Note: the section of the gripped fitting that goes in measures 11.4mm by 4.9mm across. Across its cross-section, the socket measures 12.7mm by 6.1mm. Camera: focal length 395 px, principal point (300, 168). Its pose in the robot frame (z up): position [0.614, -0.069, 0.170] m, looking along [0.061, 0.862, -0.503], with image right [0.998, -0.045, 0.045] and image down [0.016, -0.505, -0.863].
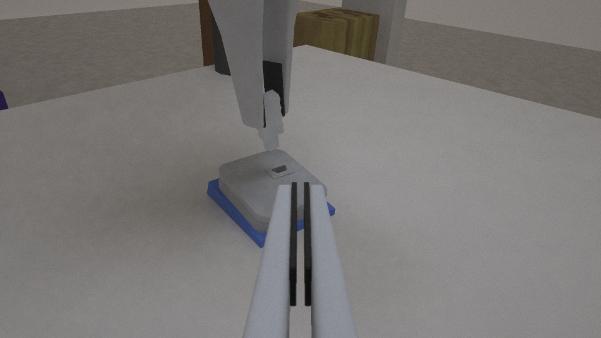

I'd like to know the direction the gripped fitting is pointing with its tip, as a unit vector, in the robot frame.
[0.12, 0.24, -0.96]

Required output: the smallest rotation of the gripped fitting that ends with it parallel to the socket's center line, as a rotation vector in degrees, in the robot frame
[-8, 11, 2]

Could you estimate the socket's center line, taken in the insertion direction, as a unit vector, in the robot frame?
[-0.07, 0.10, -0.99]

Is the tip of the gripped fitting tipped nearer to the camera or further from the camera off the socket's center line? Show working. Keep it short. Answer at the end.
If it were straight, the gripped fitting would be seen about 57° from end-on
It's seen about 49° from end-on
Its rear end leans 57 - 49 = 8° nearer to the camera, so its tip points further from the camera
So: Further

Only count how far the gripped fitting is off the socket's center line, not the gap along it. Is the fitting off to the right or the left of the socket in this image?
The left

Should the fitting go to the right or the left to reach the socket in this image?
The right

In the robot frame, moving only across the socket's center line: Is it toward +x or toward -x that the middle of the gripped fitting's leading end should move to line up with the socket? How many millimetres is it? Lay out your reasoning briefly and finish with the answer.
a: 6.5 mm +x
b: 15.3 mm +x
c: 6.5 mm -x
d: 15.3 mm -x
Move to the right ≈ 6.3 mm, along [1.00, -0.04, -0.07]
Move further from the camera ≈ 4.8 mm, along [0.05, 0.99, 0.09]
x: 6.3 × 1.0 + 4.8 × 0.05 = 6.5 mm
So: a

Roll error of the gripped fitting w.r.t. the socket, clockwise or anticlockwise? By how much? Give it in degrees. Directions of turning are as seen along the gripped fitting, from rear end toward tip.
Clockwise, 2°

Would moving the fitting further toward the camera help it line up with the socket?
No

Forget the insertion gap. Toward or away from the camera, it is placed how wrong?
Too much toward the camera
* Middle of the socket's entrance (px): (280, 169)
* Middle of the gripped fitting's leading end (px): (273, 147)
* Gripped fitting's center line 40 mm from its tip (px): (265, 97)
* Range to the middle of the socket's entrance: 28.5 cm
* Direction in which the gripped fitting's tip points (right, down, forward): [0.07, 0.71, 0.70]
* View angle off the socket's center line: 54°
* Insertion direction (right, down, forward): [-0.12, 0.81, 0.58]
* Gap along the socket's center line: 21.3 mm
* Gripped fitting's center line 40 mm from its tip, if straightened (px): (278, 92)
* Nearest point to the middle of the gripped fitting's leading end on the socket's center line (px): (282, 144)
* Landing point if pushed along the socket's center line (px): (270, 172)
